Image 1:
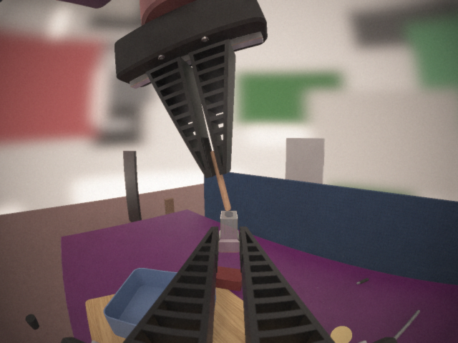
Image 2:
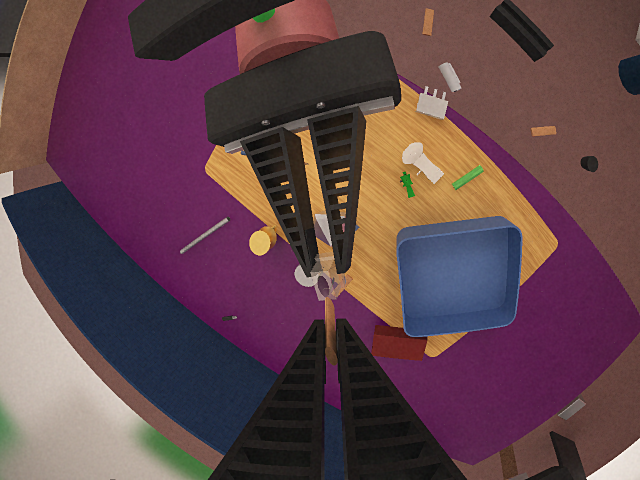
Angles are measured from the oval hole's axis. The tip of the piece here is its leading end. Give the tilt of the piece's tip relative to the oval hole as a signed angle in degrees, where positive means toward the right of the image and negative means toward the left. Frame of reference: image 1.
+13.9°

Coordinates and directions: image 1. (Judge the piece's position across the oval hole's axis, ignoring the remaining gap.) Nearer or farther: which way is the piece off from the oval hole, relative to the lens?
Farther

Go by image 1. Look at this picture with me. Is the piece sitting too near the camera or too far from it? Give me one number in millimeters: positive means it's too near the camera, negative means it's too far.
-12 mm
